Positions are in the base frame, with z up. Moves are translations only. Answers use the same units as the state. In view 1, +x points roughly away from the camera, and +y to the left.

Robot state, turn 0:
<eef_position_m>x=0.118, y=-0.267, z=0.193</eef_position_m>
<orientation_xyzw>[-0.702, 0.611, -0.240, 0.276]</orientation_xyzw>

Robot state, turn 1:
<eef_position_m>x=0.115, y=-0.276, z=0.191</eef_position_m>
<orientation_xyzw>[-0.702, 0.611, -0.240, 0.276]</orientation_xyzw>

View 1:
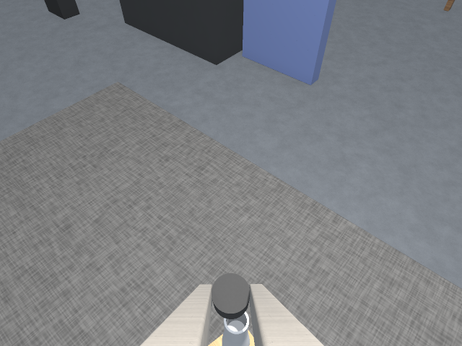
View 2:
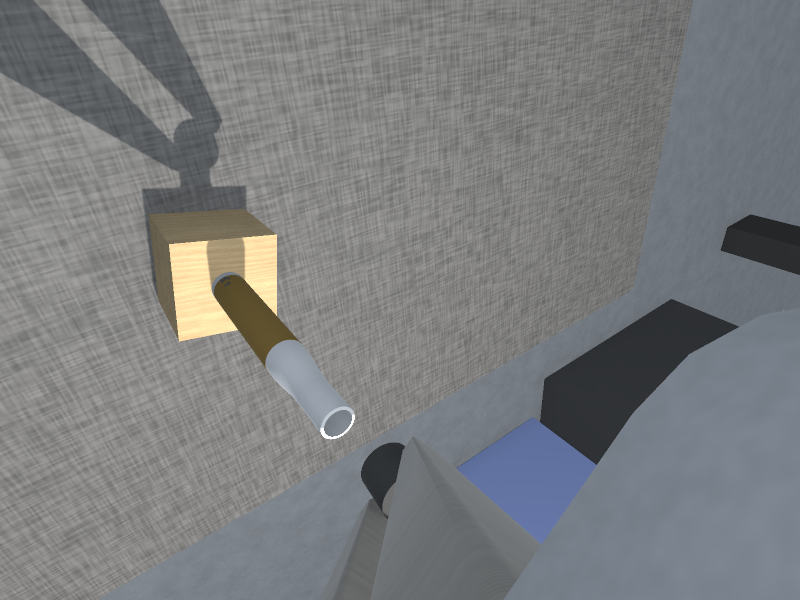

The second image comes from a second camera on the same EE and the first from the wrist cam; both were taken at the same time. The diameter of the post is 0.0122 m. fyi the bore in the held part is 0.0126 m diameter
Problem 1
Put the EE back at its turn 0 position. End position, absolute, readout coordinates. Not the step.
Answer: x=0.118, y=-0.267, z=0.193

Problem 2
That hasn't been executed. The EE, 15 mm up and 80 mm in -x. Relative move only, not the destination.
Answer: x=-0.080, y=0.000, z=0.015

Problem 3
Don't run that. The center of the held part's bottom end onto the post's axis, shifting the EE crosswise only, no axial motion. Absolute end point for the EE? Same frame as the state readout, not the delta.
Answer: x=0.114, y=-0.279, z=0.191

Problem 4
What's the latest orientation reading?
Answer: [-0.702, 0.611, -0.240, 0.276]
